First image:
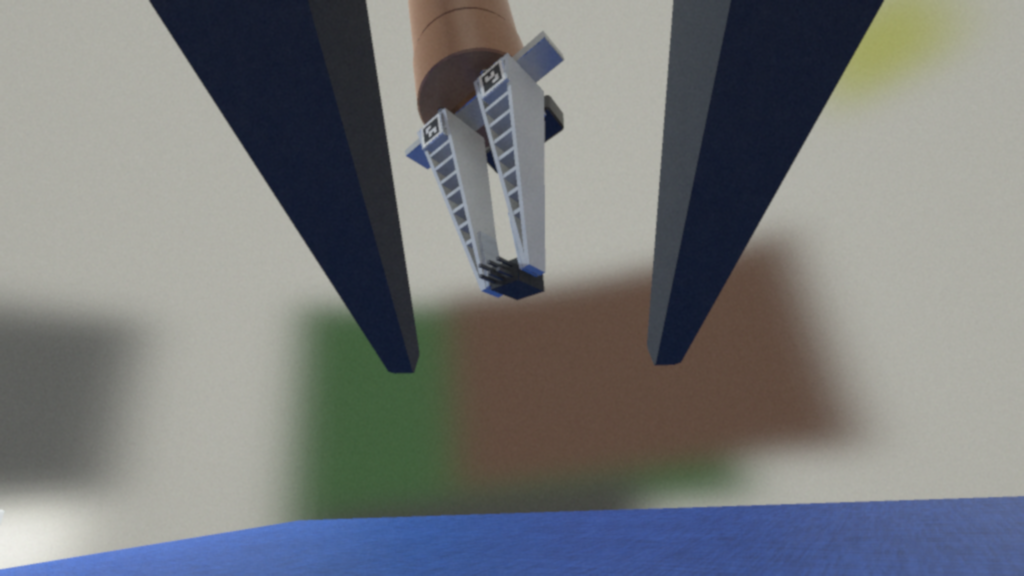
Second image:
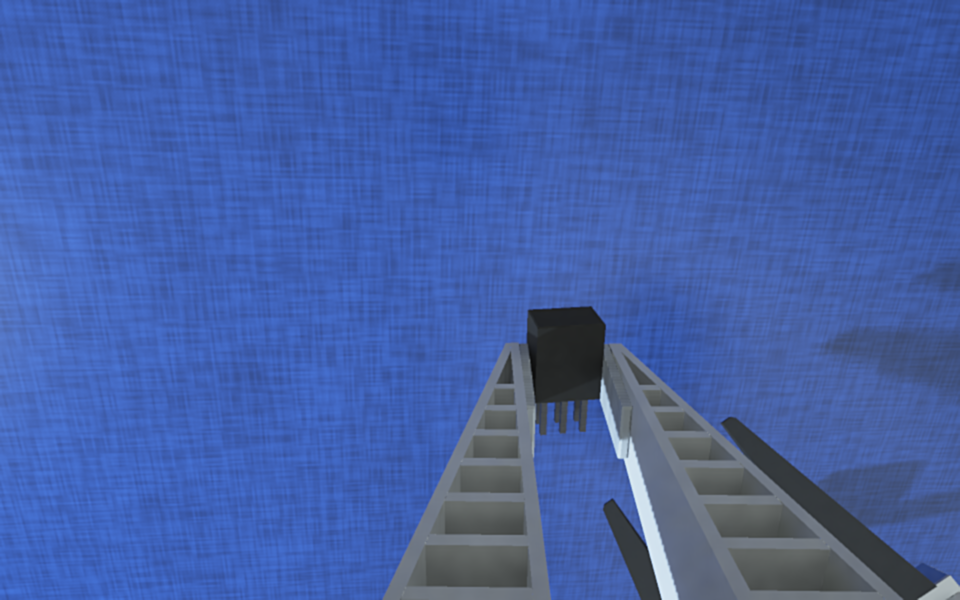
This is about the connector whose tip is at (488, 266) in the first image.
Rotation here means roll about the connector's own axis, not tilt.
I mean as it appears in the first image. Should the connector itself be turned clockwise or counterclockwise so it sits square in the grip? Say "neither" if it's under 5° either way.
counterclockwise
